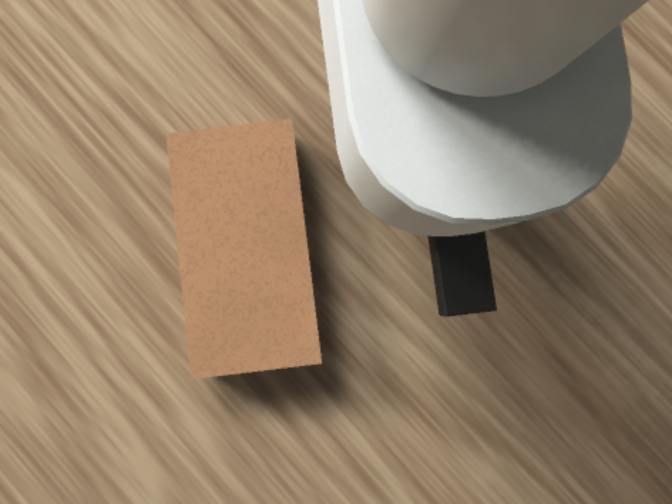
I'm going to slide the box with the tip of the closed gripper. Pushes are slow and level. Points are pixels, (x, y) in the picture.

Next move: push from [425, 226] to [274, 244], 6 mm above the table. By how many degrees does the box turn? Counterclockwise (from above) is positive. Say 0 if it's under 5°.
0
